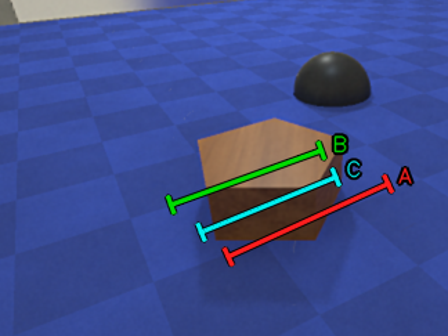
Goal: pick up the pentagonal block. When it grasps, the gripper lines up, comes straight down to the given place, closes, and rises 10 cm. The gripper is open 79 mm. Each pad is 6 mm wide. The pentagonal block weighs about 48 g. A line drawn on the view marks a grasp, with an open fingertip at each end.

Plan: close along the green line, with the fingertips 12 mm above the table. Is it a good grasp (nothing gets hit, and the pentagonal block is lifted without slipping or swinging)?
Yes
